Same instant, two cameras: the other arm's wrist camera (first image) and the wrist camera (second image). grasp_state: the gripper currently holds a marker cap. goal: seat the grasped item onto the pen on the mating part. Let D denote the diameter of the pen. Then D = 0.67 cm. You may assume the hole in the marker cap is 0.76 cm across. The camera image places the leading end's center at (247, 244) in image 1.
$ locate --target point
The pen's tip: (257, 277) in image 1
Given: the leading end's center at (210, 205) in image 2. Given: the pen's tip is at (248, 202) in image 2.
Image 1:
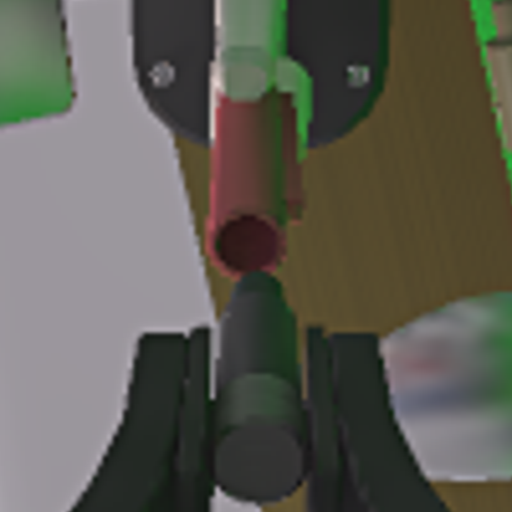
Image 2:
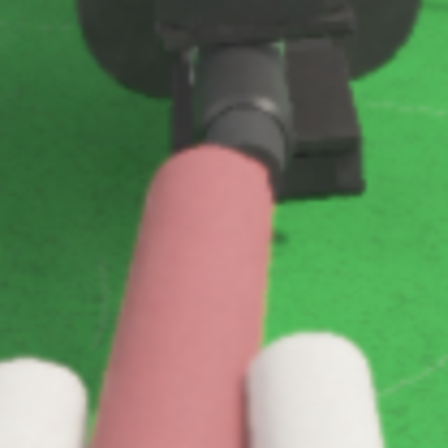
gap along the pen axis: 3 mm
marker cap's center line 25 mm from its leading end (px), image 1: (247, 167)
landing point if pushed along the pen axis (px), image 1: (247, 254)
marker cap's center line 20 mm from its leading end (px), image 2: (194, 305)
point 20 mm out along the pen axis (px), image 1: (257, 219)
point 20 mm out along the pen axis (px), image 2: (255, 299)
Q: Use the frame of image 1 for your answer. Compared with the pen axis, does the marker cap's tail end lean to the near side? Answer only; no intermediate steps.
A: yes
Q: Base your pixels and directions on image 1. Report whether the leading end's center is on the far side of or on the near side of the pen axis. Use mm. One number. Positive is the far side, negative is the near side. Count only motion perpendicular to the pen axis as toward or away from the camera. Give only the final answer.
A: -3
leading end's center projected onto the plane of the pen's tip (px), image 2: (209, 191)
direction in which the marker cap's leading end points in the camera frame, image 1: [0.00, 0.32, -0.95]
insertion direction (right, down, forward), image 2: [-0.02, -0.45, 0.89]
